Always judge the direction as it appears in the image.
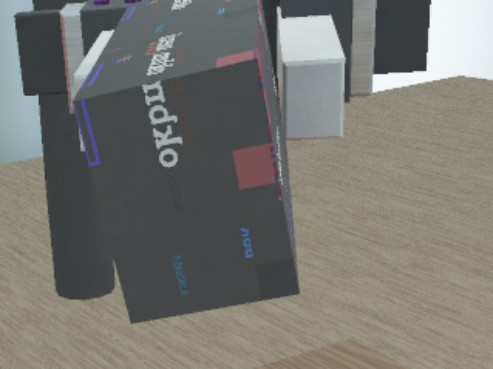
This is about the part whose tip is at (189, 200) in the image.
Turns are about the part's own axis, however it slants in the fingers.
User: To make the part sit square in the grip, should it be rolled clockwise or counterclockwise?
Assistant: clockwise
